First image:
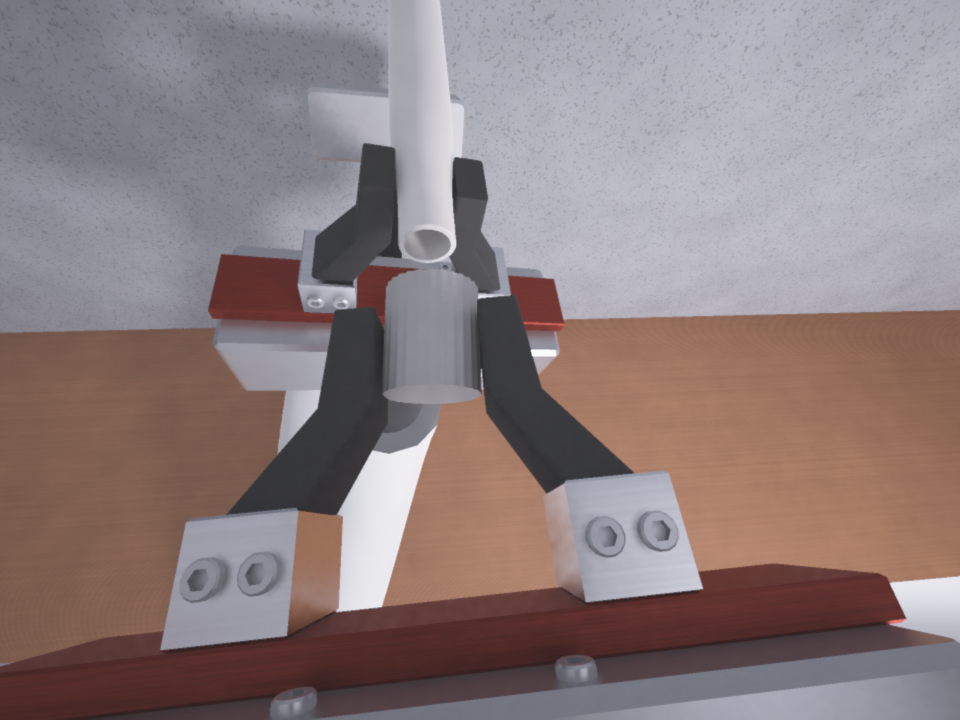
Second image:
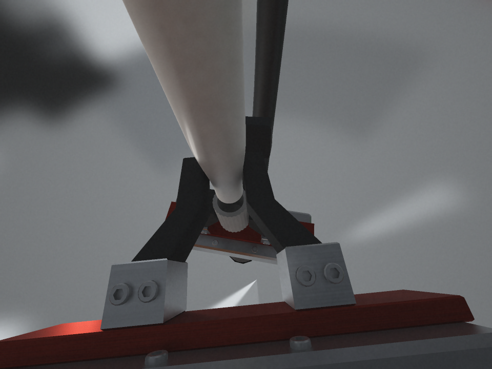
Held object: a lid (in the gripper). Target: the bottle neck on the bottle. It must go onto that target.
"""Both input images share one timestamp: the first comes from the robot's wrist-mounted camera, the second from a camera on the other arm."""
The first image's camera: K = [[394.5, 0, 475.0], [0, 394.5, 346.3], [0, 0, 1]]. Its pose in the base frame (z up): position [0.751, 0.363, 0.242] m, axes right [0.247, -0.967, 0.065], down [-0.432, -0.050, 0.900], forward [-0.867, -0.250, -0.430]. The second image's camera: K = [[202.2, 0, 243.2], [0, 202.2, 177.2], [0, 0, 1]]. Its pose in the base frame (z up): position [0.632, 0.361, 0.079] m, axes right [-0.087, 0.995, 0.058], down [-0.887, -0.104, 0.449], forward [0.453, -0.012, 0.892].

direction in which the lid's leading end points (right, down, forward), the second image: [-0.07, -0.56, -0.82]
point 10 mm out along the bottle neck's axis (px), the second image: [231, 197]
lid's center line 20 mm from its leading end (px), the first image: [432, 374]
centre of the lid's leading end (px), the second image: [230, 200]
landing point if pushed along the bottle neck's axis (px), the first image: [430, 246]
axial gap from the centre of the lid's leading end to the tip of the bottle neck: 13.3 mm
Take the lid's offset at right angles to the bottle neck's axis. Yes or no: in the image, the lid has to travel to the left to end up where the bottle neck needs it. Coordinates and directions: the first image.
Yes
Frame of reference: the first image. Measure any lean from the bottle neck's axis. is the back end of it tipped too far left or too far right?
left
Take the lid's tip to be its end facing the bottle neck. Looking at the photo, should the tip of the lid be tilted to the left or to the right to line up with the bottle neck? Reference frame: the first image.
To the left.
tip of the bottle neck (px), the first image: [427, 245]
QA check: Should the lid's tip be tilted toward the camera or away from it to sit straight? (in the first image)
The tip should be tilted 7° away from the camera.
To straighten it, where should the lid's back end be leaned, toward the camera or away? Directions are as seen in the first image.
It should be leaned toward the camera.
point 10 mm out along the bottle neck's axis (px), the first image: [429, 279]
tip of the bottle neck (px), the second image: [229, 190]
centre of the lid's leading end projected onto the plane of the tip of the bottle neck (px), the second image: [228, 191]
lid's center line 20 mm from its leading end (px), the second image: [234, 214]
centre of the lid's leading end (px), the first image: [432, 291]
